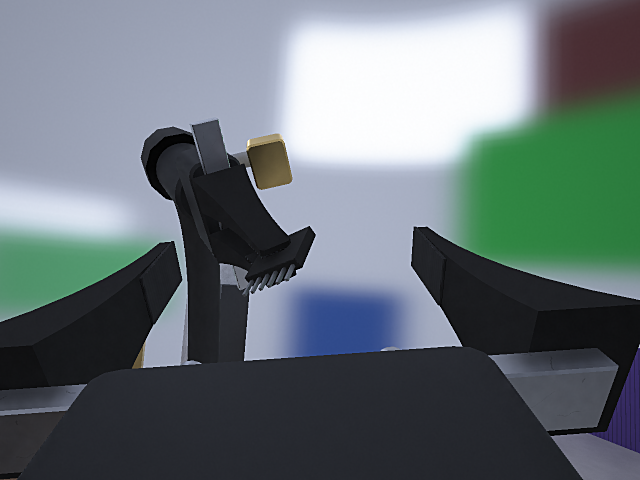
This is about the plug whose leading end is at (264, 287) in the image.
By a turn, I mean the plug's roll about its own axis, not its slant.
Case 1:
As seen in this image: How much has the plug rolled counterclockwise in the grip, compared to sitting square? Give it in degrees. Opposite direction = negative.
+26
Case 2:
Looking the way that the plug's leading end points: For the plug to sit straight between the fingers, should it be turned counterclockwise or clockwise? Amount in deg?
26° counterclockwise
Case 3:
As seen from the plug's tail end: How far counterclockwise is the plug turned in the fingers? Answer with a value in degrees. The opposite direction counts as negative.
-26
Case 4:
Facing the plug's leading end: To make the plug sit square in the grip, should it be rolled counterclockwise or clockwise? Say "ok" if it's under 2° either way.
Clockwise
